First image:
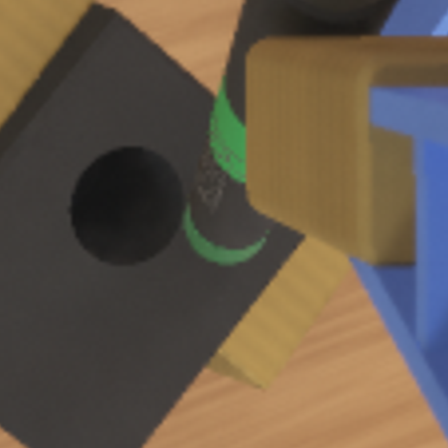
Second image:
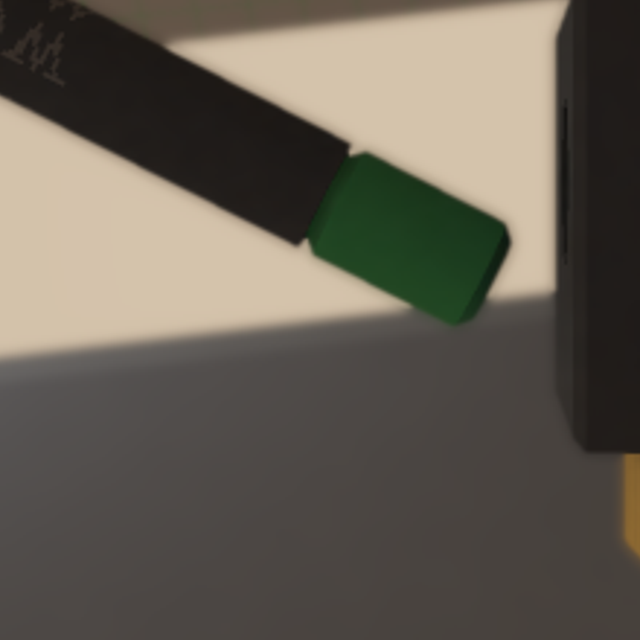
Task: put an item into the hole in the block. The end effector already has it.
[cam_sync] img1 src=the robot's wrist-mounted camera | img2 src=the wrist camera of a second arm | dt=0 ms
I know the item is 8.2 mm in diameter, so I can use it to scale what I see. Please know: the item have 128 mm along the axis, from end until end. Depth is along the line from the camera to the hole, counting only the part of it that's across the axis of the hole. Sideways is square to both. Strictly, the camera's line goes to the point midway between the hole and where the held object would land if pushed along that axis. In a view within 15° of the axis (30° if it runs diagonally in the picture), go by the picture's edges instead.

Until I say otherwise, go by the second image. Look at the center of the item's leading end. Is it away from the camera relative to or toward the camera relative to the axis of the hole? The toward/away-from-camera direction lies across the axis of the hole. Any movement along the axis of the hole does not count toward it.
Toward

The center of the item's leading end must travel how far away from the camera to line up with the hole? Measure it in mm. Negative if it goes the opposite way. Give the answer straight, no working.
4.5

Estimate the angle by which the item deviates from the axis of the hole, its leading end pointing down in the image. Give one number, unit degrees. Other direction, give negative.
27

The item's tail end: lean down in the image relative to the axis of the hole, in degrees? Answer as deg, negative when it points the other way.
-27

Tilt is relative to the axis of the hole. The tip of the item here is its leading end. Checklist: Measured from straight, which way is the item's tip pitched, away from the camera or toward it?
The tip is pitched 3° away from the camera.
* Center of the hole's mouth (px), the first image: (127, 206)
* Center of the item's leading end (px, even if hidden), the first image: (226, 222)
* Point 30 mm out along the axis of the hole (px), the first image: (247, 276)
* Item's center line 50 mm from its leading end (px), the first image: (258, 143)
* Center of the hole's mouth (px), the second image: (564, 181)
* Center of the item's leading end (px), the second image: (492, 281)
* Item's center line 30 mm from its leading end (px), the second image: (99, 80)
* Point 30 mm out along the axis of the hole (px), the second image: (141, 181)
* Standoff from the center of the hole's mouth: 5.1 mm
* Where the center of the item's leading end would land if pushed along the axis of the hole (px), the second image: (567, 281)
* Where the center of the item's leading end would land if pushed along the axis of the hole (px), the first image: (206, 211)

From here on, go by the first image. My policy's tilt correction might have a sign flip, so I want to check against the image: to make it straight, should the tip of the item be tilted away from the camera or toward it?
The tip should be tilted toward the camera.

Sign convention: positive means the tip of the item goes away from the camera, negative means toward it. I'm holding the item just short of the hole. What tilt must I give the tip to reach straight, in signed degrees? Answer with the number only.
-26
